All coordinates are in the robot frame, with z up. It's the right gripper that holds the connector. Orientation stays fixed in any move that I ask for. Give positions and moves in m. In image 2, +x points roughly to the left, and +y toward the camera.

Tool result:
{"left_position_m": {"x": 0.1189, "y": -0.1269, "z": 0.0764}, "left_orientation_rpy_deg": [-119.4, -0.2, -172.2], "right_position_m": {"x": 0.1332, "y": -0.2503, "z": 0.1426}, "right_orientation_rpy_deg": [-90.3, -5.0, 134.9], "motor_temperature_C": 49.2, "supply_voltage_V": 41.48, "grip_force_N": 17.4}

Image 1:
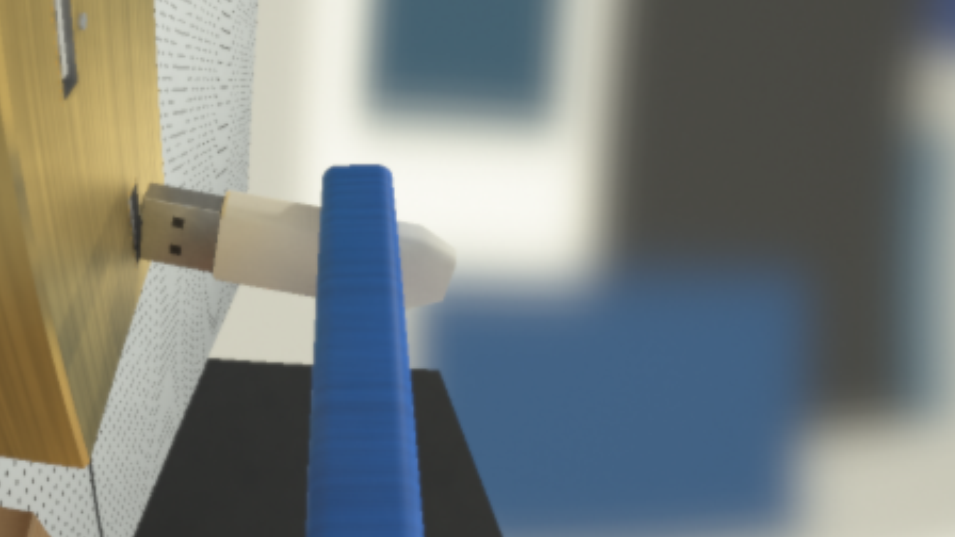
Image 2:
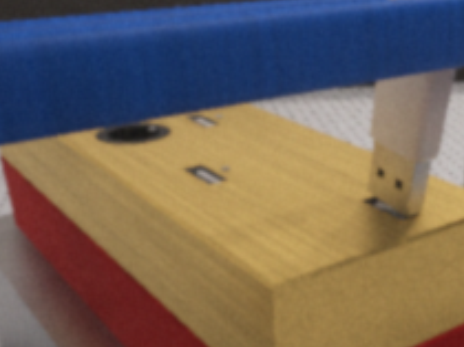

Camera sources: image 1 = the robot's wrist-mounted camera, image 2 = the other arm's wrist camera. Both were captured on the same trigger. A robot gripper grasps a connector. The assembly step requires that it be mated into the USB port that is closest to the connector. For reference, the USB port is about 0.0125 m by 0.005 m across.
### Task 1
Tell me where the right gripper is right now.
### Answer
{"x": 0.1332, "y": -0.2503, "z": 0.1426}
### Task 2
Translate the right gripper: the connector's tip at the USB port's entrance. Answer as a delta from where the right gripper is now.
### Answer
{"x": 0.0007, "y": 0.0006, "z": -0.0010}
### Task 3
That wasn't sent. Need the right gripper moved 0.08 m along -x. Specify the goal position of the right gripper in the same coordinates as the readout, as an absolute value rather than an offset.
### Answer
{"x": 0.0532, "y": -0.2503, "z": 0.1426}
